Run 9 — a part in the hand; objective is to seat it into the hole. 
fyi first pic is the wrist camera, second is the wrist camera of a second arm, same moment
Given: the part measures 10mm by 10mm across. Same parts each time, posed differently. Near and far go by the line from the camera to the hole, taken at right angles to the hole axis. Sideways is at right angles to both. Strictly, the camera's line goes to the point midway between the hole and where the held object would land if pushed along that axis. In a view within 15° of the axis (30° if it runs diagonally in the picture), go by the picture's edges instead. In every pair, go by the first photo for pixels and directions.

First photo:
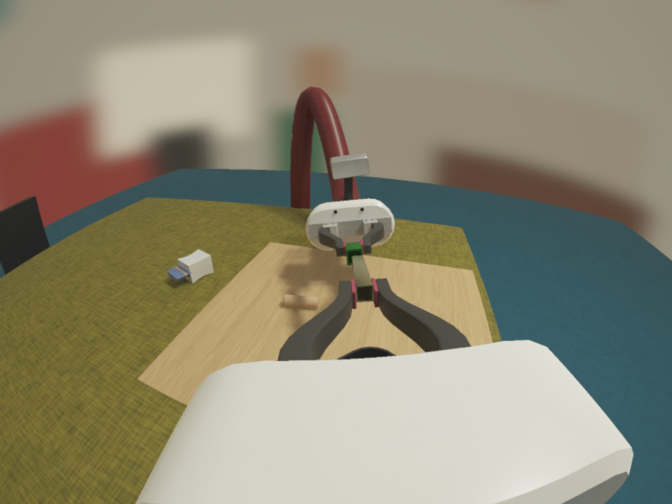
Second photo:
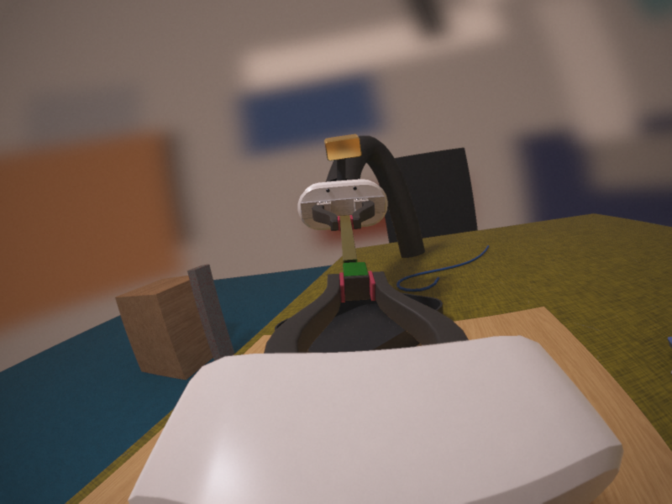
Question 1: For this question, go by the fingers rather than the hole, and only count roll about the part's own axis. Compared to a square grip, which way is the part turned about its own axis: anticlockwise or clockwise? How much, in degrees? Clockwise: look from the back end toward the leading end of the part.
0 degrees
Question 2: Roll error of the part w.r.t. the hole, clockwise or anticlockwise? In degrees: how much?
2 degrees clockwise
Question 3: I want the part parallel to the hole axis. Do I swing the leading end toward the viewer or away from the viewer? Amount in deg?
7 degrees toward
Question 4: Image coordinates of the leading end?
[357, 261]
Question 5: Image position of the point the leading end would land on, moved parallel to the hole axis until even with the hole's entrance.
[356, 256]

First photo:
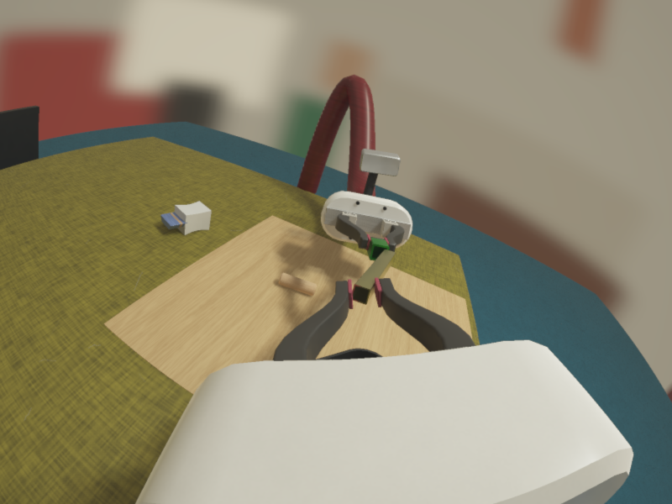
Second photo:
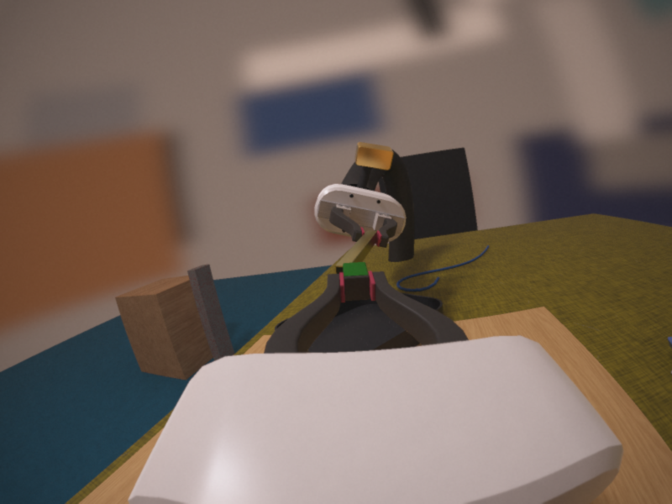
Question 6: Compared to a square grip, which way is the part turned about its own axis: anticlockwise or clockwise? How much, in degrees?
17 degrees clockwise
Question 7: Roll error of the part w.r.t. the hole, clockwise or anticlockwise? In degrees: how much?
1 degree clockwise
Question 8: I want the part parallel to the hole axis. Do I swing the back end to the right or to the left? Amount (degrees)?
15 degrees right
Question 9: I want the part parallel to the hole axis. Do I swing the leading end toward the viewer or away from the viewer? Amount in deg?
12 degrees toward
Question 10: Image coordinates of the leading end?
[388, 256]
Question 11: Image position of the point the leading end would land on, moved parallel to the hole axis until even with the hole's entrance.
[388, 255]
